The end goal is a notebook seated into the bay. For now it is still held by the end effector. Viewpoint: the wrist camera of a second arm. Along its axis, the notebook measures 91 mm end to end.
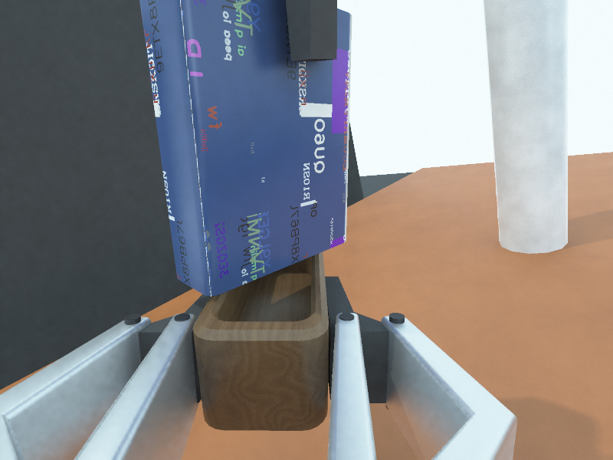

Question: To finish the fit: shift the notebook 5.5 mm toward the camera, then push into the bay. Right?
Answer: No. Roll the notebook 42° counterclockwise, as seen from its tail end. Then make that move, and guide it straight in.
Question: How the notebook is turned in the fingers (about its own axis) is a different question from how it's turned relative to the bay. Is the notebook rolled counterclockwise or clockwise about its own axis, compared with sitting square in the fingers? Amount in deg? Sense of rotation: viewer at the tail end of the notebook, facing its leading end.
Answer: clockwise, 19°
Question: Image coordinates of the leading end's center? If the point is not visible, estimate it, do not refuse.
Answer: [271, 256]
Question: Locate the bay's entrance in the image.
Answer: [275, 266]
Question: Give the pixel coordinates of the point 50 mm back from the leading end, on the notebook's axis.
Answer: [266, 128]
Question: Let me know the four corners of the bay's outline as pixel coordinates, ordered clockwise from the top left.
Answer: [255, 236], [311, 236], [310, 318], [212, 318]
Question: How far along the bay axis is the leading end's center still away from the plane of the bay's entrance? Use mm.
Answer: 1.8 mm
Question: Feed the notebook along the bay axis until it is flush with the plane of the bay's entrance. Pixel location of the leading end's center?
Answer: [271, 261]
